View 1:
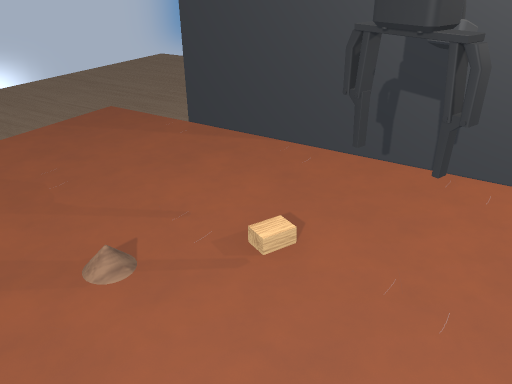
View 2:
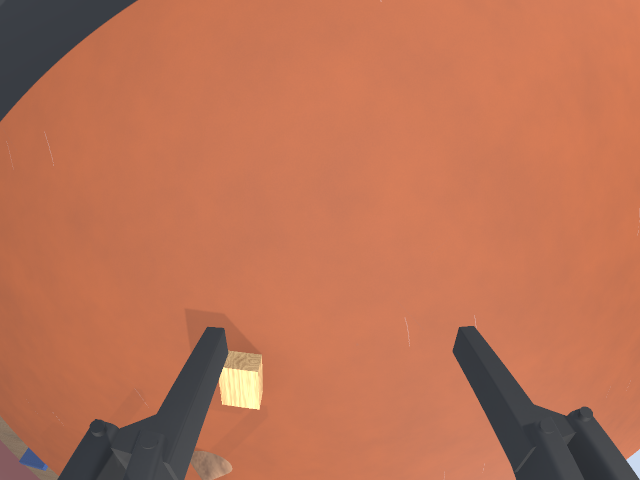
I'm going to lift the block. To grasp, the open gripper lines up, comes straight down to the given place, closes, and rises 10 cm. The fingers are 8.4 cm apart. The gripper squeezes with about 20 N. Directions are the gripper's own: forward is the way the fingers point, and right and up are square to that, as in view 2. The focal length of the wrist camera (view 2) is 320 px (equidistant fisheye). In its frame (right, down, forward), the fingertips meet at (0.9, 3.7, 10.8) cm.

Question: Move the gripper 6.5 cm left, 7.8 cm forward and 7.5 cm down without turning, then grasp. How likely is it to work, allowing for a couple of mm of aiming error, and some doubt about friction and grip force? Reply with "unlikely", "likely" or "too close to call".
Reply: likely

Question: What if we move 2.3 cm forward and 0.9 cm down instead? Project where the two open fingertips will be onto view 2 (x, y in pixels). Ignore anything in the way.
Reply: (242, 326) and (433, 326)

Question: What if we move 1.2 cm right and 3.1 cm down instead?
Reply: (266, 402) and (463, 394)
